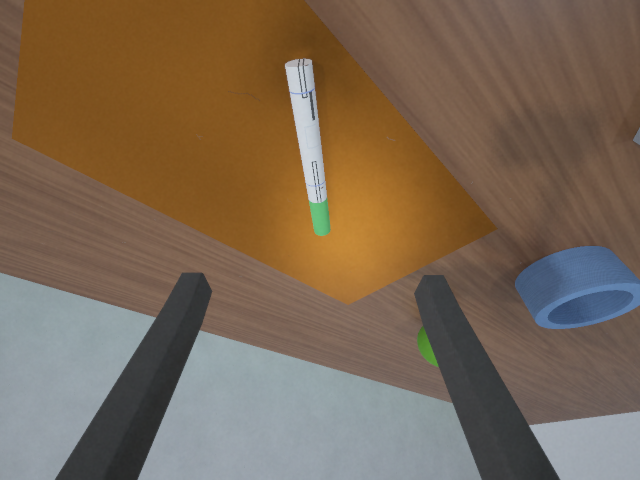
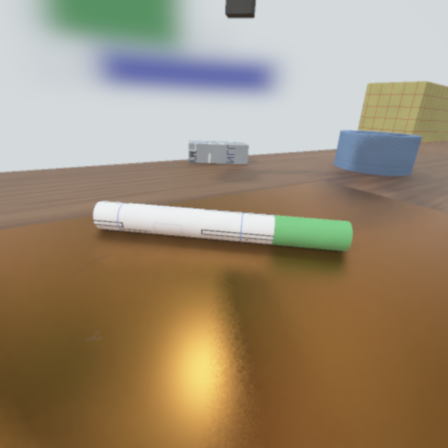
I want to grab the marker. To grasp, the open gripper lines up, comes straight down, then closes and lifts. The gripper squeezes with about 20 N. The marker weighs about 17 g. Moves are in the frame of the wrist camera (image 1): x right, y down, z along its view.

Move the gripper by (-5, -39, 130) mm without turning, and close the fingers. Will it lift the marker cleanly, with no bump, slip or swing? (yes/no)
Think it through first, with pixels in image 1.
Open fingertips: (259, 220) and (363, 221)
Their height above the table: 4 mm
Way in: clear.
The fingers overlap it by 12 mm from their tips.
Width at the pads: 16 mm
Once gripped, the pads press on it head-on.
Weight: about 17 g
Center of mass: (313, 167), 63 mm horizontally from the middle of where it's gripped
The pads can hold that.
Answer: yes

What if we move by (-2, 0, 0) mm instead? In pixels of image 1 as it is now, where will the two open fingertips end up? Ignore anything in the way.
(202, 283) and (413, 285)

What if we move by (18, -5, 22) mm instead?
(257, 267) and (436, 269)

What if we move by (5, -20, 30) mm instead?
(238, 241) and (408, 243)

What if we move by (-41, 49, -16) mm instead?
(93, 406) and (334, 406)

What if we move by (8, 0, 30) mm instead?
(242, 274) and (412, 276)

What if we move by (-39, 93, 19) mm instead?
(151, 449) and (335, 449)

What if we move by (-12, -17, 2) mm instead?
(186, 246) and (392, 248)
